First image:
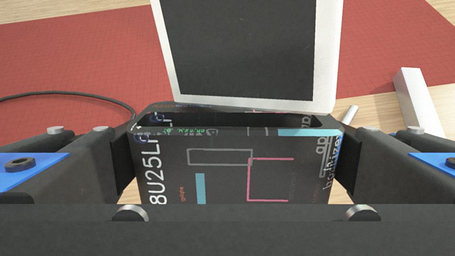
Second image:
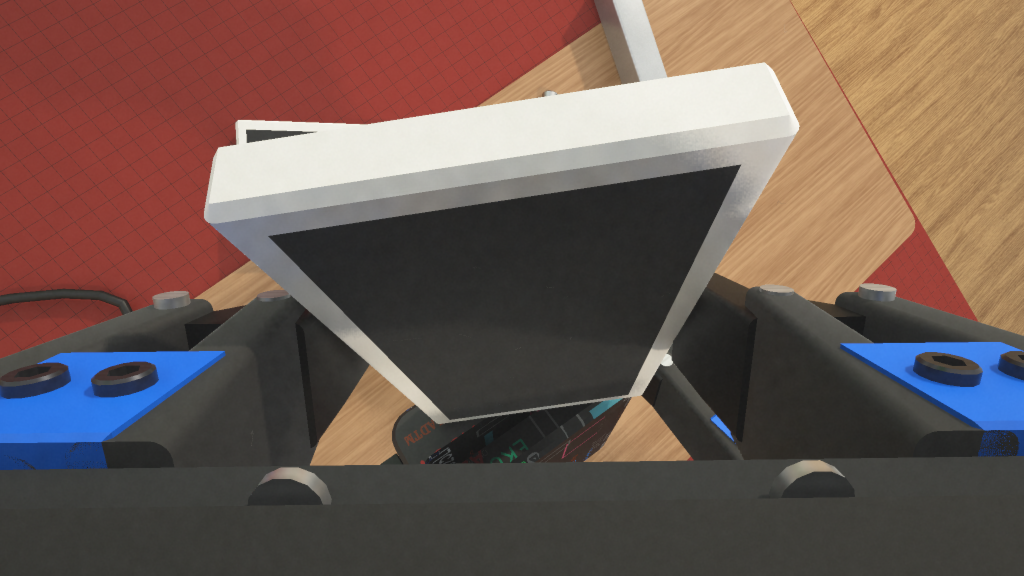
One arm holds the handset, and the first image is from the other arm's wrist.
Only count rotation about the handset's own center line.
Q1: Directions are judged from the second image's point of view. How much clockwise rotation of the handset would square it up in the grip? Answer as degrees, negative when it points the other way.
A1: +6
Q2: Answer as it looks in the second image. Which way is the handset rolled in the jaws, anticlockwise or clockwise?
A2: Anticlockwise
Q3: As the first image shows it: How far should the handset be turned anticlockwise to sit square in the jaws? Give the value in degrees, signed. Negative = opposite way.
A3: -6
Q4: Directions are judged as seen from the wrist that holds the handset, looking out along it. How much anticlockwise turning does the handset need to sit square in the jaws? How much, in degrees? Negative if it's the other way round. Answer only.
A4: -6
